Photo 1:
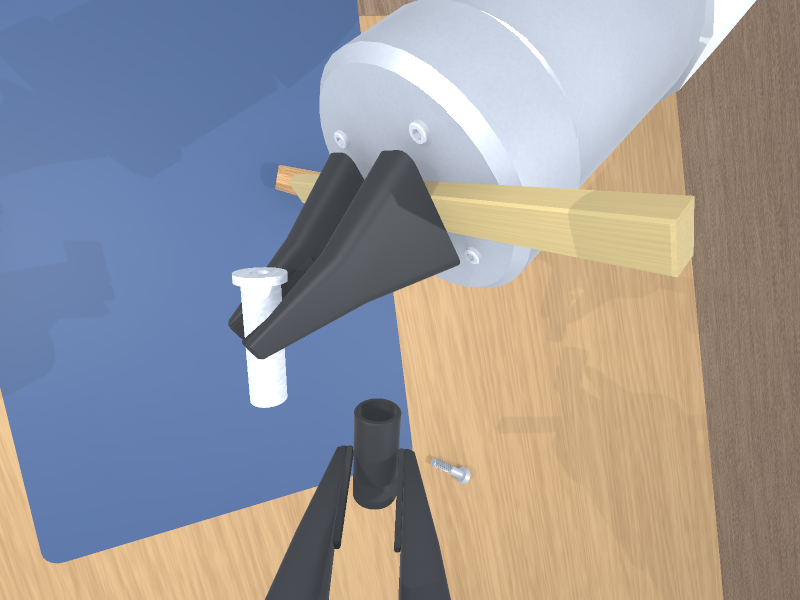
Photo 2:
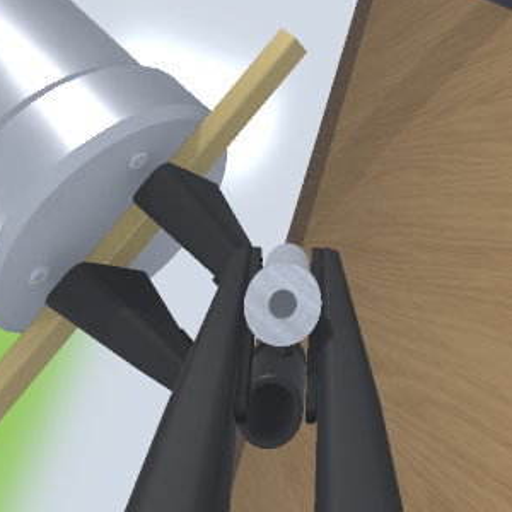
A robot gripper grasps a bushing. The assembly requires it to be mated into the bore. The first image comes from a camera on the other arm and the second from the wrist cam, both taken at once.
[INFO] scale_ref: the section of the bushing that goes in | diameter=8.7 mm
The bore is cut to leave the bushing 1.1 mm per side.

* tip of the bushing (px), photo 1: [269, 398]
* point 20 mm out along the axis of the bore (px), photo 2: [260, 456]
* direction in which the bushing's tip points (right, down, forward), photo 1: [-0.03, 0.96, 0.28]
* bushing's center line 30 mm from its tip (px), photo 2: [283, 301]
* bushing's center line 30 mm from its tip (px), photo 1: [260, 279]
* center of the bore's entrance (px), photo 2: [269, 412]
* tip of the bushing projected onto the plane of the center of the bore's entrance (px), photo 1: [271, 441]
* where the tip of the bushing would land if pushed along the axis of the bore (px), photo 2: [290, 255]
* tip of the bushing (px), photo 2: [287, 266]
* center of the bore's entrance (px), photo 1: [377, 410]
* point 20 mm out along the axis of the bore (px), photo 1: [380, 348]
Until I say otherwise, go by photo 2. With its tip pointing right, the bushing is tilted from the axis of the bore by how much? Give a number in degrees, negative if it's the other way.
-2
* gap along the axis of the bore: 13 mm
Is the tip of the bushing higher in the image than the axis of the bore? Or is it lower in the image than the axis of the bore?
higher
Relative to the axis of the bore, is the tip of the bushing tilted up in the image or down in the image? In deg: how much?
0°
